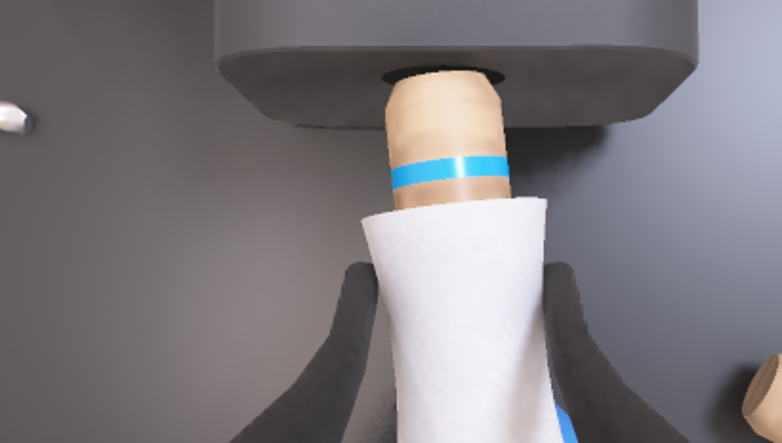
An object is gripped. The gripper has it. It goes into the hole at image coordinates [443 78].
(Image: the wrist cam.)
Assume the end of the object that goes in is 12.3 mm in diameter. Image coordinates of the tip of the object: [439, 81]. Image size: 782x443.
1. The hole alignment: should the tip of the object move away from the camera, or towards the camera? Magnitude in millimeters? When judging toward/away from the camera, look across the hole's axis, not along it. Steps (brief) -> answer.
Tip at [439, 81], hole at [443, 78]
Gap along the axis ≈ 1.9 mm
Pushed straight in, it lands at [439, 63]
Its miss has a component of 14.9 px towards the camera
Scale that way ≈ 1.91 px/mm
Offset = 14.9 / 1.91 = 7.8 mm
Answer: 7.8 mm away
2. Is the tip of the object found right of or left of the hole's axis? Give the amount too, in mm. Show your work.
Tip at [439, 81], hole at [443, 78]
Gap along the axis ≈ 1.9 mm
Pushed straight in, it lands at [439, 63]
Its miss has a component of 3.5 px left
Scale that way ≈ 9.17 px/mm
Offset = 3.5 / 9.17 = 0.4 mm
Answer: 0.4 mm left
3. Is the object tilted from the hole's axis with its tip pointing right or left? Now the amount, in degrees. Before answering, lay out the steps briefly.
Tip at [439, 81]
30 mm back along its center line: [470, 365]
If it were straight, that would be at [440, 366]
The difference has a component of 30.3 px right
At about 9.54 px/mm, that's 30.3 / 9.54 = 3.2 mm
Its back end leans asin(3.2 / 30) = 6° that way, so its tip points left
Answer: 6° left
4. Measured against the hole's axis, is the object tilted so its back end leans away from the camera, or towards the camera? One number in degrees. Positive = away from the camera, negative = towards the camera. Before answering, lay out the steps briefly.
If it were straight, the object would be seen about 79° from end-on
It's seen about 79° from end-on
Its back end leans 79 - 79 = 0°
Answer: 0
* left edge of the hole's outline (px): [381, 78]
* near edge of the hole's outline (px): [443, 65]
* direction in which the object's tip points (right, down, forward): [-0.11, -0.99, 0.03]
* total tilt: 6°
